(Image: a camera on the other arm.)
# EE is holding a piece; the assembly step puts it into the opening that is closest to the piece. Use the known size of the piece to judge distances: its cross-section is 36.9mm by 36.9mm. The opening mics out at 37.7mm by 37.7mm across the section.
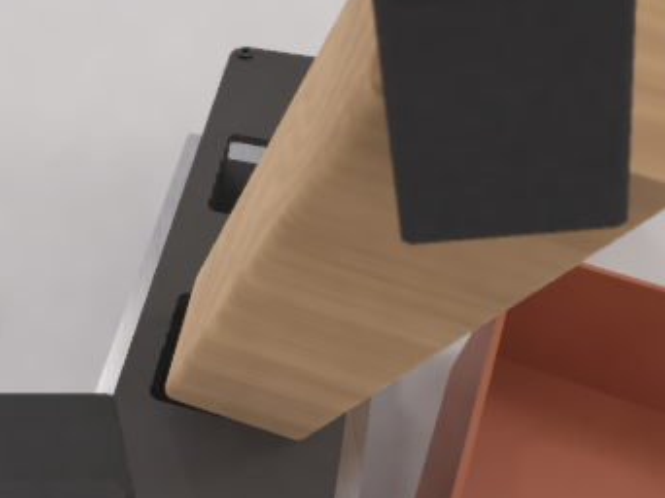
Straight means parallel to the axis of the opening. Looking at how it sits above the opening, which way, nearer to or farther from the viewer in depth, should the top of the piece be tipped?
Away from the viewer
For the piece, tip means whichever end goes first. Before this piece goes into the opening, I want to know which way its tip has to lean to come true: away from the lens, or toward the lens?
Toward the lens
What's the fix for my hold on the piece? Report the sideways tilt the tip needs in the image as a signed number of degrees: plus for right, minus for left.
11°
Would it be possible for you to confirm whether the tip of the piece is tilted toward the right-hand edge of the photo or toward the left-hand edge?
It is tilted toward the left-hand edge.
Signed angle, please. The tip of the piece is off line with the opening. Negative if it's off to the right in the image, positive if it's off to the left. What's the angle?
11°
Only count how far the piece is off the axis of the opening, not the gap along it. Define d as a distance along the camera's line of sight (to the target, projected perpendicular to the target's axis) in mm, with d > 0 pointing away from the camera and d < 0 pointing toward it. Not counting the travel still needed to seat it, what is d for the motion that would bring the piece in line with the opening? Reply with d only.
2.8
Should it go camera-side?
No.
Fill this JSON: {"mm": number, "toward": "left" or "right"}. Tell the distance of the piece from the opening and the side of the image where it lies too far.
{"mm": 3.9, "toward": "right"}
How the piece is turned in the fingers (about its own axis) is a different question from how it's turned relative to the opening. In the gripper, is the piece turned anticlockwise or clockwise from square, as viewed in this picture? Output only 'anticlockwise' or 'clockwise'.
anticlockwise
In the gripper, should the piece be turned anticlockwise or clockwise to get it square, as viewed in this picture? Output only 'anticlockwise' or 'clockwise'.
clockwise
